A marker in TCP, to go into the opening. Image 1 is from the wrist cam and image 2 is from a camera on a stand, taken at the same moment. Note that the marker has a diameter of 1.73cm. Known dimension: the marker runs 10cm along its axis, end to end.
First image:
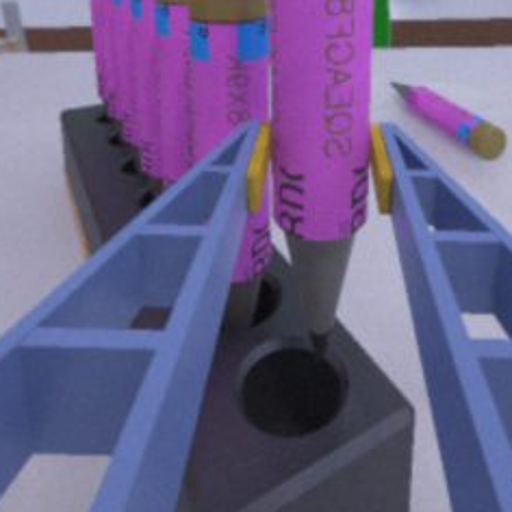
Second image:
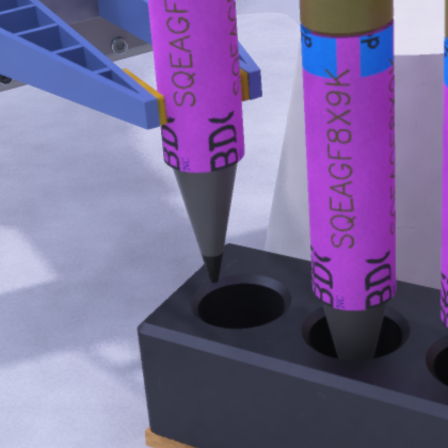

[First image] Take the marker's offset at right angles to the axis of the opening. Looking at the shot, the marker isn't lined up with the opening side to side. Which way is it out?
Right

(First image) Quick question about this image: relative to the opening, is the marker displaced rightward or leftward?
It's displaced rightward.

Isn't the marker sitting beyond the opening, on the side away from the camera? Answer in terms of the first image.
No

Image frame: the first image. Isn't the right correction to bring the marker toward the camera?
No

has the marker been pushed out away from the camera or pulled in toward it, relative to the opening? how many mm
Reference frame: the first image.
pulled in toward the camera, 1 mm
